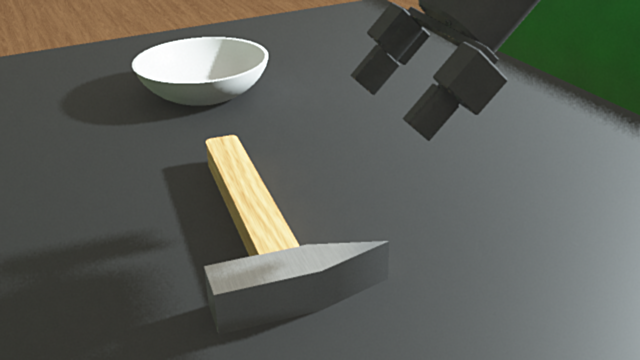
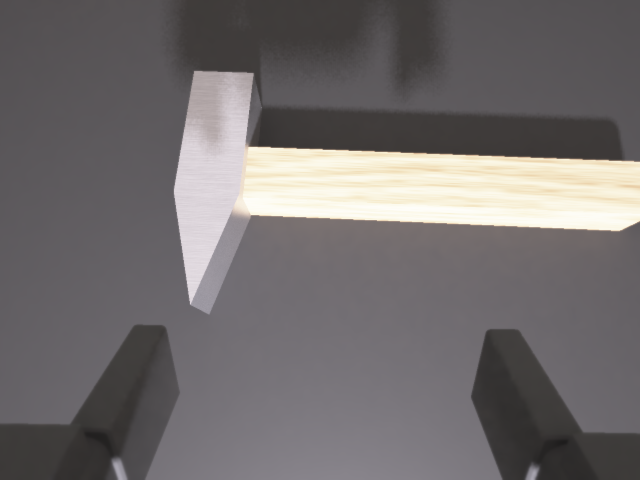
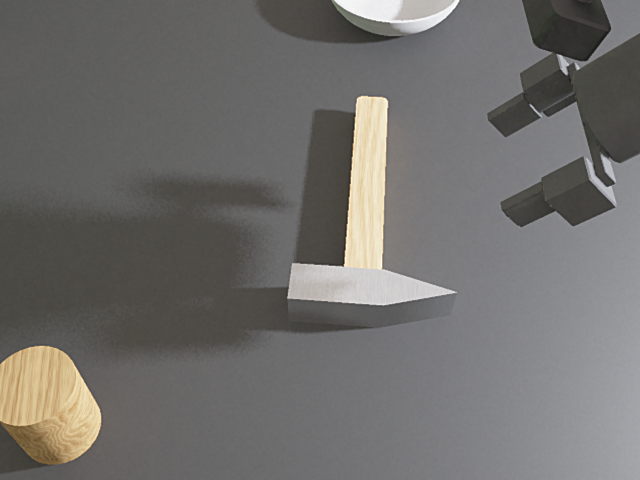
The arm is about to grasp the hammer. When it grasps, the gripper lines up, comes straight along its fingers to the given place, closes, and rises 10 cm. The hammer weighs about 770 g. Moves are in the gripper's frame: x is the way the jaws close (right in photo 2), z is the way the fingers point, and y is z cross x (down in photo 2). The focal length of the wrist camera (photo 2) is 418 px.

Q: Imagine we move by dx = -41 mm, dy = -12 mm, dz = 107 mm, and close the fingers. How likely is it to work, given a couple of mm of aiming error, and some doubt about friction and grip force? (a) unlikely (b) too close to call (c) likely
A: b

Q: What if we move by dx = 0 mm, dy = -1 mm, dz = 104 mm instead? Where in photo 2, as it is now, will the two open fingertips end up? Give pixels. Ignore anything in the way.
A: (245, 202) and (407, 203)

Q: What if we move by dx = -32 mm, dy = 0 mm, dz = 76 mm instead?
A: (158, 228) and (341, 230)

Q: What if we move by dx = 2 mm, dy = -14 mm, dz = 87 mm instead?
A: (242, 189) and (423, 190)

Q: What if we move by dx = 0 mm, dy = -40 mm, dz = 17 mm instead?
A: (170, 186) and (483, 188)
